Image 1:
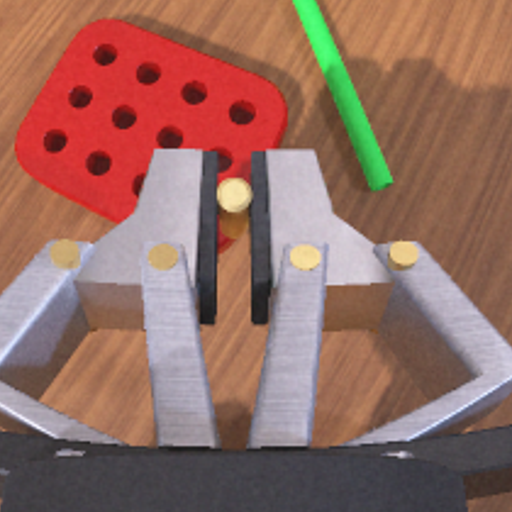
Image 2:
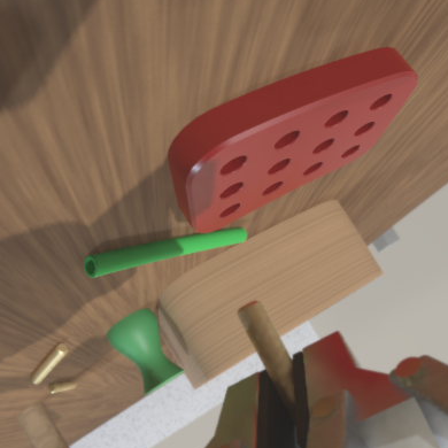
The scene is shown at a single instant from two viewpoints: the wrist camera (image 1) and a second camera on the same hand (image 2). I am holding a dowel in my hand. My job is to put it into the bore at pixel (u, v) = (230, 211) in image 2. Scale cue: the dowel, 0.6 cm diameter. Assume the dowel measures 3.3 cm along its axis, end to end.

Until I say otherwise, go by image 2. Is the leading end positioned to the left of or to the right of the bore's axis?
left

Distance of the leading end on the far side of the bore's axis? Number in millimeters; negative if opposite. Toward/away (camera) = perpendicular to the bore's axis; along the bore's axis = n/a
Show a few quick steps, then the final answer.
Image 2: leading end at (247, 305), bore at (230, 211)
Image 1: leading end at (234, 225), bore at (242, 112)
Let g be the gap along the axis, d the offset away from image 2's camera, and s the offset to the right in image 2
s ≈ -9.2 mm
In image 2 it looks 18.9 mm out along the axis: 0.95 g + 0.3 d + 0.01 s = 18.9
In image 1 it looks -24.4 mm out along the axis: 0.36 g + 0.87 d + 0.34 s = -24.4
Solving: g = 31.9 mm, d = -37.6 mm
Answer: -37.6

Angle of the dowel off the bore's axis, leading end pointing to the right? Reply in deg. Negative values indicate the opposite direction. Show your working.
Leading end at (247, 305)
20 mm back along its center line: (290, 386)
If it were straight, that would be at (295, 383)
The difference has a component of 5.7 px to the left
At about 4.62 px/mm, that's 5.7 / 4.62 = 1.2 mm
Its rear end leans asin(1.2 / 20) = 3° that way, so its leading end points to the right
Answer: 3
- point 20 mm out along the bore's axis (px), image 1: (238, 84)
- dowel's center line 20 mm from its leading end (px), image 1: (234, 208)
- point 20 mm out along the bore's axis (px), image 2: (264, 264)
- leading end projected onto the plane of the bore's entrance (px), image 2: (174, 189)
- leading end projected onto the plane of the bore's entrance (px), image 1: (241, 247)
